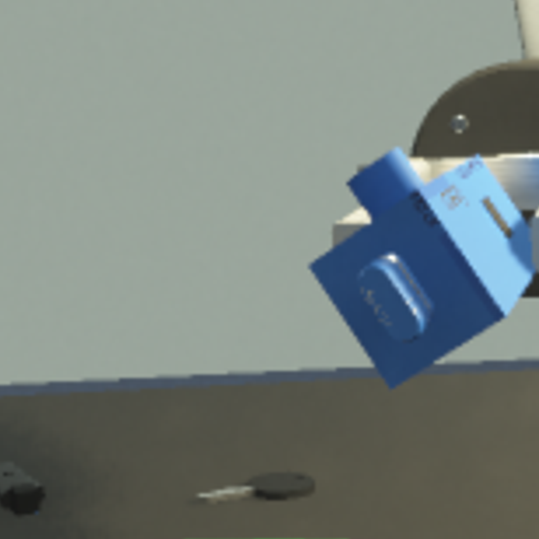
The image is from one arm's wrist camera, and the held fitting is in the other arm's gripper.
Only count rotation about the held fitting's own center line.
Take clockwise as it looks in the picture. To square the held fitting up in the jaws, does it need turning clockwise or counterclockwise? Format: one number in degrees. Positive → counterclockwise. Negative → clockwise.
-31
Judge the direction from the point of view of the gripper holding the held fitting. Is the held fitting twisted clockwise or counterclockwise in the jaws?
clockwise
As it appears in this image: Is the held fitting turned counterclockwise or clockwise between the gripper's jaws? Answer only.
counterclockwise
